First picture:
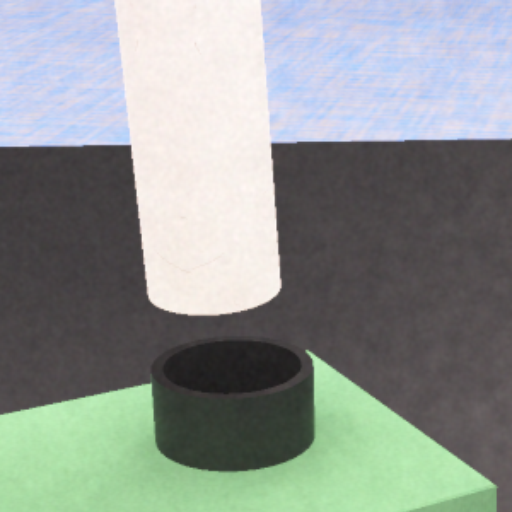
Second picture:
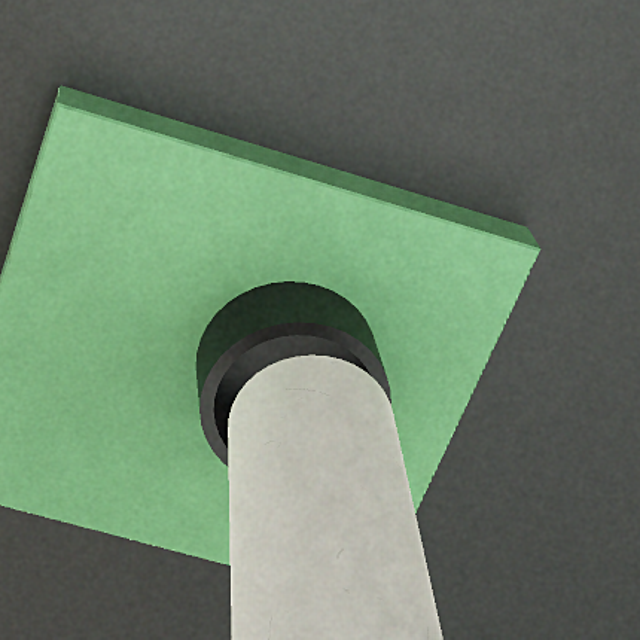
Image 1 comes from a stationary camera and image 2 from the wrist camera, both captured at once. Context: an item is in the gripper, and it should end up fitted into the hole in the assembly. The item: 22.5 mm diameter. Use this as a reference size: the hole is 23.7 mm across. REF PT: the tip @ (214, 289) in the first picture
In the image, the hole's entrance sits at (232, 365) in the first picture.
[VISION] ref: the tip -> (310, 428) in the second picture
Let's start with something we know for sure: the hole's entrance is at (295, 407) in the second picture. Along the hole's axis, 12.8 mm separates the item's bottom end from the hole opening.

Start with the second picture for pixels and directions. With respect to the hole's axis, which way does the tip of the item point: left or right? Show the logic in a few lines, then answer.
Tip at (310, 428)
30 mm back along its center line: (326, 562)
If it were straight, that would be at (340, 563)
The difference has a component of 12.9 px left
At about 8.6 px/mm, that's 12.9 / 8.6 = 1.5 mm
Its rear end leans asin(1.5 / 30) = 3° that way, so its tip points right
So: right

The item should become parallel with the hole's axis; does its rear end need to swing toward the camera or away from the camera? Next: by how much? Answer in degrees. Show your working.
Tip at (310, 428)
30 mm back along its center line: (326, 562)
If it were straight, that would be at (340, 563)
The difference has a component of 2.8 px toward the camera
At about 7.03 px/mm, that's 2.8 / 7.03 = 0.4 mm
Its rear end leans asin(0.4 / 30) = 1° that way, so its tip points away from the camera
So: away, 1°

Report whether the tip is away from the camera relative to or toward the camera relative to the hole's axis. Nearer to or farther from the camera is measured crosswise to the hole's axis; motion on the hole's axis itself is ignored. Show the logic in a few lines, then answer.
The second picture: tip at (310, 428), hole at (295, 407)
The first picture: tip at (214, 289), hole at (232, 365)
Let g be the gap along the axis, d the offset away from the second picture's camera, and s the offset to the right in the second picture
s ≈ 1.5 mm
In the second picture it looks 3.1 mm out along the axis: 0.52 g + 0.86 d - 0.01 s = 3.1
In the first picture it looks 13.2 mm out along the axis: 0.92 g - 0.23 d + 0.31 s = 13.2
Solving: g = 12.8 mm, d = -4.1 mm
So: toward
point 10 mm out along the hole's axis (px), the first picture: (230, 311)
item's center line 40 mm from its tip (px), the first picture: (193, 55)
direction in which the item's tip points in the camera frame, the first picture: [0.02, 0.89, 0.45]
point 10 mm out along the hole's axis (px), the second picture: (302, 444)
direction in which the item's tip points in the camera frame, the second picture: [0.04, -0.40, 0.91]
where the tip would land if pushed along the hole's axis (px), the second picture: (300, 381)
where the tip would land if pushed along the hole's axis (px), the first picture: (218, 358)

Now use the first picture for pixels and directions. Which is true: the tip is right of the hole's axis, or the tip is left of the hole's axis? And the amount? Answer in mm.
left, 2.4 mm

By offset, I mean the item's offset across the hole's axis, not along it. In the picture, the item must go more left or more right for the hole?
More right
